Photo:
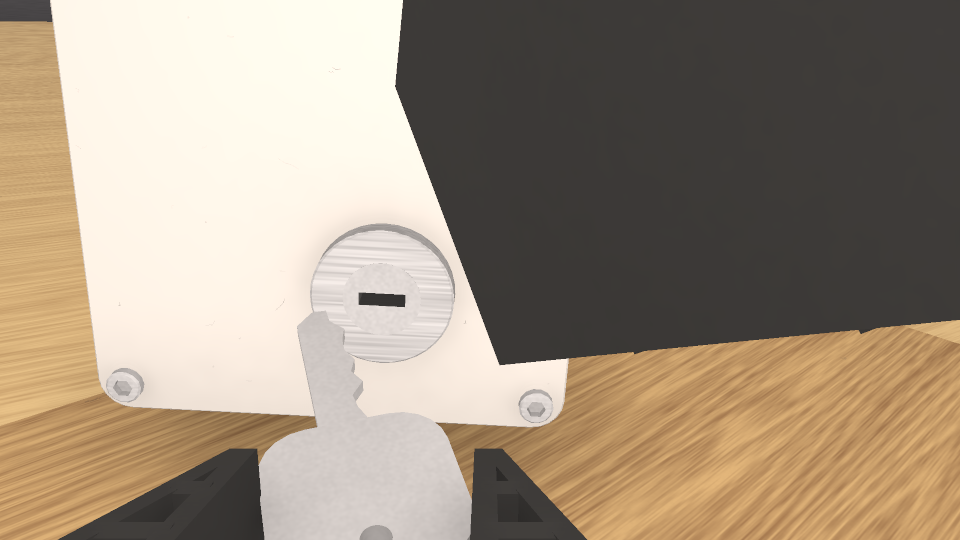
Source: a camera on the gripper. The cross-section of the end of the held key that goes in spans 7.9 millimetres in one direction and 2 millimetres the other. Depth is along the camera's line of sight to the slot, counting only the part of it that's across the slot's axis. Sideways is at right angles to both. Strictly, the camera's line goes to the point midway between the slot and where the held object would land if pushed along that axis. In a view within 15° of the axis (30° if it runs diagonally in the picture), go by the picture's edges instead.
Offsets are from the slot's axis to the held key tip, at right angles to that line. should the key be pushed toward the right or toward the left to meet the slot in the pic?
toward the right
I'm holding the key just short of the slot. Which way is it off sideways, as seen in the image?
Left.
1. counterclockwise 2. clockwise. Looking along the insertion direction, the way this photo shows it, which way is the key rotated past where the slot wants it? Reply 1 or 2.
1
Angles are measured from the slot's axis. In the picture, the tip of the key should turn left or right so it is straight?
right
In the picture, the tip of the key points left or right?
left
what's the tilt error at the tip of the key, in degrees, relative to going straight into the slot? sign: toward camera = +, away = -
+6°
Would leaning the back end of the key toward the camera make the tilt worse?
No
